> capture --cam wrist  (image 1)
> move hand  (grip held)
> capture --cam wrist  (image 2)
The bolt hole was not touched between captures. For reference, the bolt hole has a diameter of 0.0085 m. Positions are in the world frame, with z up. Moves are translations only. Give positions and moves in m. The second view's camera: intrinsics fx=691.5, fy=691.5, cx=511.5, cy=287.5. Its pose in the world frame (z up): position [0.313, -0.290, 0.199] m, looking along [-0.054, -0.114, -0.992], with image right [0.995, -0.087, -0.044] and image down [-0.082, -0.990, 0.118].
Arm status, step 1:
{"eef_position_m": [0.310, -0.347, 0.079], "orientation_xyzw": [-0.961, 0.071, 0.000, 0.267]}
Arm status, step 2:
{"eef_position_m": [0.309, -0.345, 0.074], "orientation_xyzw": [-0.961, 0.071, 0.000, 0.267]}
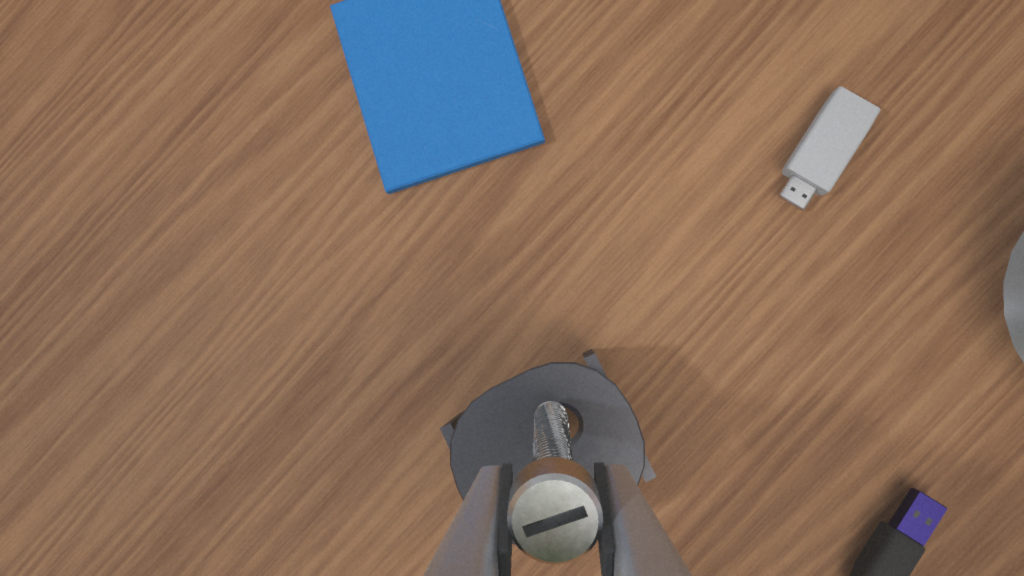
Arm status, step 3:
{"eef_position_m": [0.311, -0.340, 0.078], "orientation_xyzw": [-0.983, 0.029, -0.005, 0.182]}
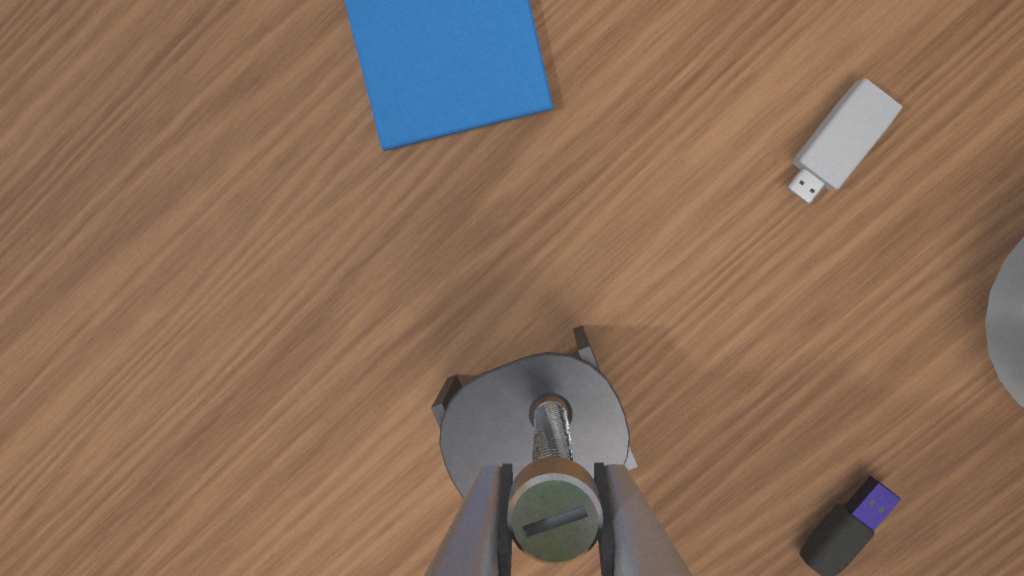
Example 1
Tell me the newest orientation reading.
[-0.983, 0.029, -0.005, 0.182]

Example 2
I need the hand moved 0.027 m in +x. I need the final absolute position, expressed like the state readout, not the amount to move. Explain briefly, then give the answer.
Now at [0.311, -0.340, 0.078]
Move by [0.027, 0.000, 0.000]
x: 0.311 + 0.027 = 0.338
y: -0.340 + 0.000 = -0.340
z: 0.078 + 0.000 = 0.078
=> [0.338, -0.340, 0.078]
